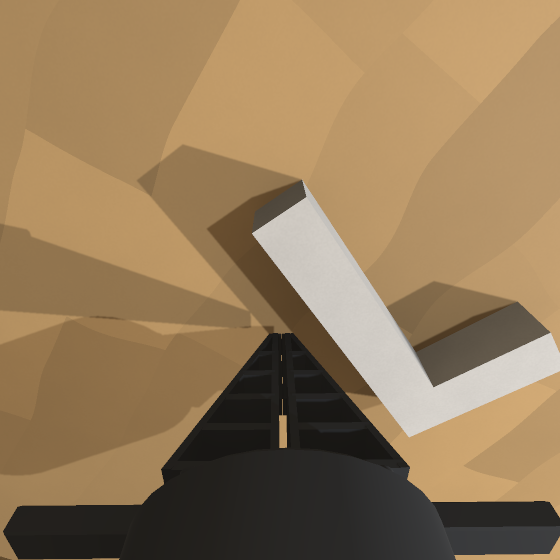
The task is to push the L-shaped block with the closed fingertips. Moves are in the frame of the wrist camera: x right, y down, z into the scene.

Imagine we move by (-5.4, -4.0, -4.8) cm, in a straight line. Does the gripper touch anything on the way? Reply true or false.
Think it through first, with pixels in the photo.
Path of the gripper's tip: (281, 341) to (53, 204)
Height above the table: 0.9 cm to 3.2 cm
Nothing is in the way.
Answer: false

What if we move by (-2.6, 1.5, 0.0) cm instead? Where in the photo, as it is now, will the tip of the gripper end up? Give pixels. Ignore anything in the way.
(208, 384)

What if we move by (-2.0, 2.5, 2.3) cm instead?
(233, 393)

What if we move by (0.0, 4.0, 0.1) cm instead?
(281, 452)
